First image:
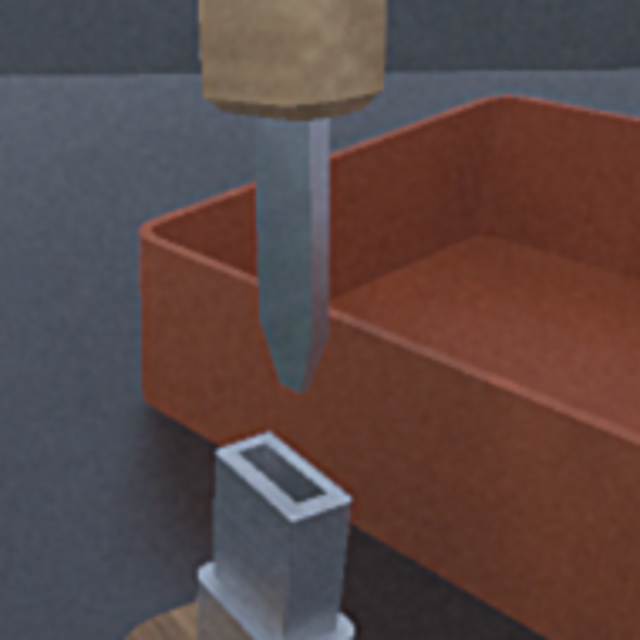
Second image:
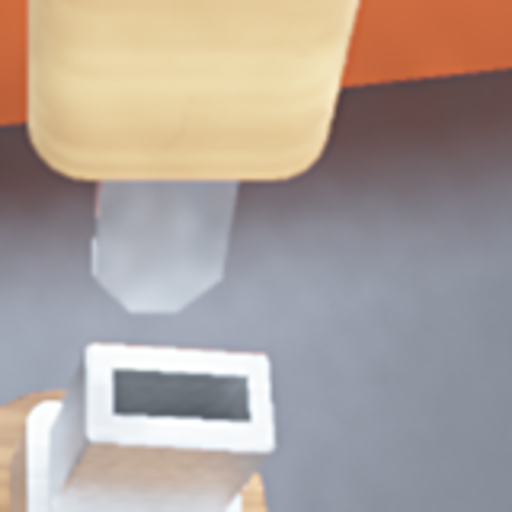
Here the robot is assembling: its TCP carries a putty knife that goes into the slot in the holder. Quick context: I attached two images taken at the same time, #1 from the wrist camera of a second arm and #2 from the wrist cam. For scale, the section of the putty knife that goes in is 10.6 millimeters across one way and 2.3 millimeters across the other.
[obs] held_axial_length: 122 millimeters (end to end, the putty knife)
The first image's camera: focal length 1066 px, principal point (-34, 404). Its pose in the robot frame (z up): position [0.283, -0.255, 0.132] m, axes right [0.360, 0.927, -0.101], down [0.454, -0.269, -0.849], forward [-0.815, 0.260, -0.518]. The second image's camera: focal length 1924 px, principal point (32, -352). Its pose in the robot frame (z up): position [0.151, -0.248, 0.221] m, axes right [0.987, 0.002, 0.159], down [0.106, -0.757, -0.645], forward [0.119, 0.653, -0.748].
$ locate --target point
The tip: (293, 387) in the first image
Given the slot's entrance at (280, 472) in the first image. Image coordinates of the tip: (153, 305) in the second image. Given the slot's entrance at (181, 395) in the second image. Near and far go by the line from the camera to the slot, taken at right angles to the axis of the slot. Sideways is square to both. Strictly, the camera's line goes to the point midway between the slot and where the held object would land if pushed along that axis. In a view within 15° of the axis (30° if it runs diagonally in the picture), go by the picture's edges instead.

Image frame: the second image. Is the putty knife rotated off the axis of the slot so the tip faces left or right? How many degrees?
Right, 9°

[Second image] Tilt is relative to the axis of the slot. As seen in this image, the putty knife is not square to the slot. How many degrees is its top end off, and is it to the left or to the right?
9 degrees, to the left

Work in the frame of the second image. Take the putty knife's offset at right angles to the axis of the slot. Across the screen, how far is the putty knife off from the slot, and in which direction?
5.9 mm to the left

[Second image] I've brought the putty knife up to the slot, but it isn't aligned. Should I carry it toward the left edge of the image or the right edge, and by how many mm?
The right edge, 5.9 mm

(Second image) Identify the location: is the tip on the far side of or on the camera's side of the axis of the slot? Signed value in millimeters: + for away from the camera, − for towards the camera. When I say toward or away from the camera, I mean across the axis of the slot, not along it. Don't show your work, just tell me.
1.5

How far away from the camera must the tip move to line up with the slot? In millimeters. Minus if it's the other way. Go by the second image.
-1.5

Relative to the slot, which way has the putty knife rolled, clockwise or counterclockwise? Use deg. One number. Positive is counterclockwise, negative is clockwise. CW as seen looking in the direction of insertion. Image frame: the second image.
0
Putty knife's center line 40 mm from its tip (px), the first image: (288, 55)
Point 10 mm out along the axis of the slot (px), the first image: (285, 404)
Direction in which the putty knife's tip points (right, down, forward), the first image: [0.13, 0.92, 0.37]
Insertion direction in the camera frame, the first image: [0.10, 0.85, 0.52]
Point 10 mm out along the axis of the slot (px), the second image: (206, 353)
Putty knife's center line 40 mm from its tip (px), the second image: (179, 71)
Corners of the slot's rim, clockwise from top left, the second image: (110, 365), (249, 374), (252, 424), (112, 416)
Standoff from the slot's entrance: 8.9 mm
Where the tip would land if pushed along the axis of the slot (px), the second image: (133, 343)
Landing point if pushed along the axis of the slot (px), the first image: (289, 445)

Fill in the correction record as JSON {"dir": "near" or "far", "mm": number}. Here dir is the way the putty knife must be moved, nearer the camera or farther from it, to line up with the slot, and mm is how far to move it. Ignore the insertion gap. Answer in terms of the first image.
{"dir": "near", "mm": 6.1}
